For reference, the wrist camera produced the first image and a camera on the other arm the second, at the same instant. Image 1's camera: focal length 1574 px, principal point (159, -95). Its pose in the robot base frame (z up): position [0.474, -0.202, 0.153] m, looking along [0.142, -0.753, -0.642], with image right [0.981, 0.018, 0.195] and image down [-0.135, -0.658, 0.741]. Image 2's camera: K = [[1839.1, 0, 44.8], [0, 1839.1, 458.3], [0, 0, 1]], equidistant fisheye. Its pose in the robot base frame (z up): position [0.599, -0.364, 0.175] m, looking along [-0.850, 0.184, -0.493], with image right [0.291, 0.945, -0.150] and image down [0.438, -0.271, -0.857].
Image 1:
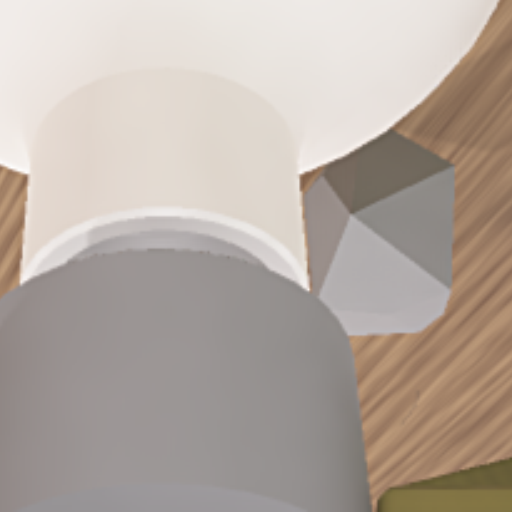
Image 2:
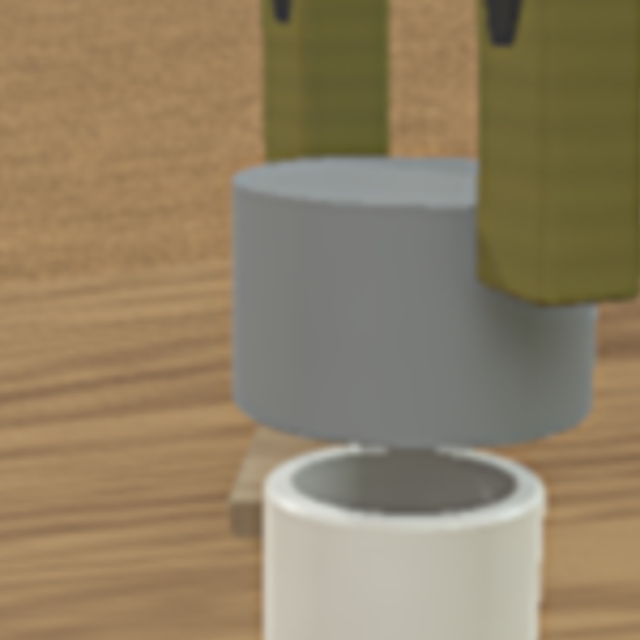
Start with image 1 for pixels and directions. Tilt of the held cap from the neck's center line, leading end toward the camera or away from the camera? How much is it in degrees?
Away, 0.4°
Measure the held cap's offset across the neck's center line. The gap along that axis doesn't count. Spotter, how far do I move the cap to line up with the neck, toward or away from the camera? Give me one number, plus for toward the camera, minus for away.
-1 mm
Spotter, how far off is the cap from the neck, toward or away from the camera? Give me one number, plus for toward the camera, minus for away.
+1 mm
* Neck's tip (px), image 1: (164, 307)
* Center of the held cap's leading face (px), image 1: (158, 371)
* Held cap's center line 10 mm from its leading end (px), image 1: (159, 497)
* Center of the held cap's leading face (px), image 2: (412, 402)
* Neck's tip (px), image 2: (404, 480)
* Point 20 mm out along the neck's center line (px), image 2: (407, 228)
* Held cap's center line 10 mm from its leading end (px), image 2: (415, 275)
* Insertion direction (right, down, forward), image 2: [0.04, 0.96, 0.28]
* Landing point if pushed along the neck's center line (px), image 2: (411, 478)
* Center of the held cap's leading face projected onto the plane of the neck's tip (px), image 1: (158, 300)
